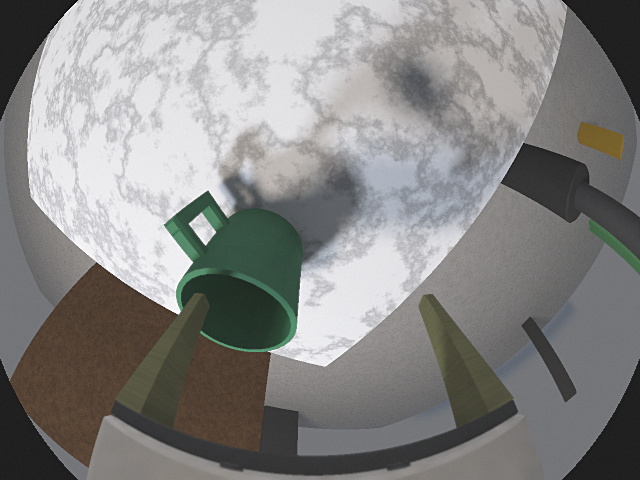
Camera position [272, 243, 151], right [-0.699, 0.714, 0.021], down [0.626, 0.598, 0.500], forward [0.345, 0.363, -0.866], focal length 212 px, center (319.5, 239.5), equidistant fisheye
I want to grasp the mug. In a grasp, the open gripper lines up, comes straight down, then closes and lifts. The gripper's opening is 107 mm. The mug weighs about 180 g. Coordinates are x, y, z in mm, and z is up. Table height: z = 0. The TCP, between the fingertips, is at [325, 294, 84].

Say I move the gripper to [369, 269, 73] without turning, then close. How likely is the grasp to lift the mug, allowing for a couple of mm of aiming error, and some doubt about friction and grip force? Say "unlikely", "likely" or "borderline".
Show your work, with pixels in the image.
Open fingertips: [161, 296] and [324, 309]
Their height above the table: 73 mm
Way in: clear.
The fingers overlap it by 4 mm from their tips.
Width at the pads: 74 mm
Once gripped, the pads press on it about 10° from head-on.
Weight: about 180 g
Center of mass: [244, 267], 4 mm horizontally from the middle of where it's gripped
The pads can hold that.
Answer: likely

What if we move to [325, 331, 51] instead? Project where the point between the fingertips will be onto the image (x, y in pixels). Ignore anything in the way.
[355, 294]

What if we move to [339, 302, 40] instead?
[309, 272]

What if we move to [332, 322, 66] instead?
[340, 310]

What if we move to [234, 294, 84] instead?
[478, 169]

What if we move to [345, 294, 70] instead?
[289, 303]

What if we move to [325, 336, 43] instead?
[358, 289]

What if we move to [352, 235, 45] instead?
[212, 225]

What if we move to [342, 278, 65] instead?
[271, 281]
